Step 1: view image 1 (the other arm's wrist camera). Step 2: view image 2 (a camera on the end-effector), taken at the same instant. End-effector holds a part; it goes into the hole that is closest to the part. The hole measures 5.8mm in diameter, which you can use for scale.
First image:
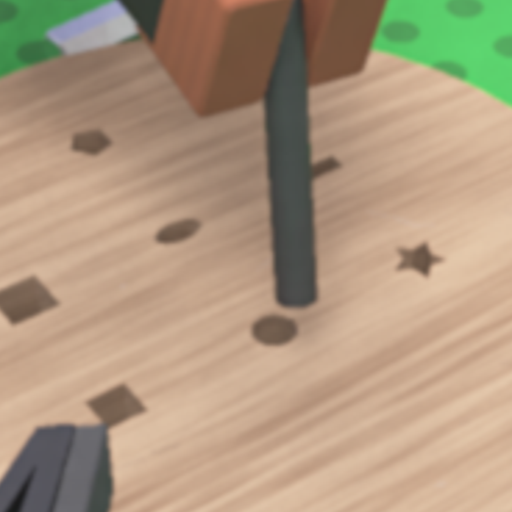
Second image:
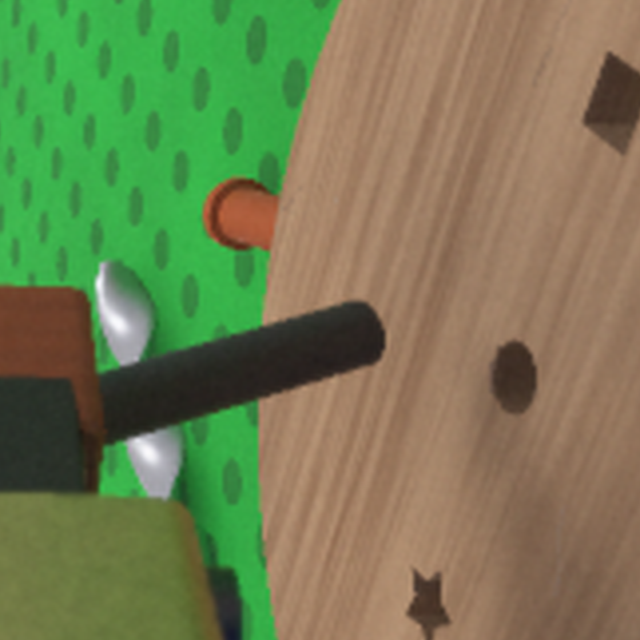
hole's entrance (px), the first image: [274, 329]
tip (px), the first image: [296, 300]
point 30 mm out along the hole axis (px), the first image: [273, 149]
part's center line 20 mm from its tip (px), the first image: [288, 150]
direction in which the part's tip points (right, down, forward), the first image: [0.01, 0.92, 0.40]
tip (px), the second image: [364, 331]
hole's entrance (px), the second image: [512, 378]
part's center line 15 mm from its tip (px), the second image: [206, 378]
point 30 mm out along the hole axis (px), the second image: [148, 378]
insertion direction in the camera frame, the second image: [0.97, 0.00, 0.24]
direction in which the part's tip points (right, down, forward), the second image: [0.89, -0.24, 0.39]
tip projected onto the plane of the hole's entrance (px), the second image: [479, 332]
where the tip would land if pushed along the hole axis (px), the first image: [296, 357]
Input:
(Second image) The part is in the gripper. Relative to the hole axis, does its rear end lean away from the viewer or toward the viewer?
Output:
toward
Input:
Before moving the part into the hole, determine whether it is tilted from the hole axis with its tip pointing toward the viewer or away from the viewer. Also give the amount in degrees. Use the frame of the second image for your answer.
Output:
away, 9 degrees
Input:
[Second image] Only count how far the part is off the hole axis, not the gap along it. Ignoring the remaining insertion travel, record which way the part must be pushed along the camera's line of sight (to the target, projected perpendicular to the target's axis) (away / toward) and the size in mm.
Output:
Toward, 4.6 mm
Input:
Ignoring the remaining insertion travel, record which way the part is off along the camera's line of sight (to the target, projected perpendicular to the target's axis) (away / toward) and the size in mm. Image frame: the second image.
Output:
Away, 4.6 mm
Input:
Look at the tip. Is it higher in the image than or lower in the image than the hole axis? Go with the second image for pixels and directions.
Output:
higher
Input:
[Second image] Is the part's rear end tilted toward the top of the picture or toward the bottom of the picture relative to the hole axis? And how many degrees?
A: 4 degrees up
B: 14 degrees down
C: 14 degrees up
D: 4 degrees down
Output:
B
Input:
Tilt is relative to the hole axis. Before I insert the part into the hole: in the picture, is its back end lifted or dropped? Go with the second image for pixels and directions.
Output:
Dropped
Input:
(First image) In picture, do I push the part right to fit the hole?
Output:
No
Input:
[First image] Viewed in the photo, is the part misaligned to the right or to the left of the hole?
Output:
Right
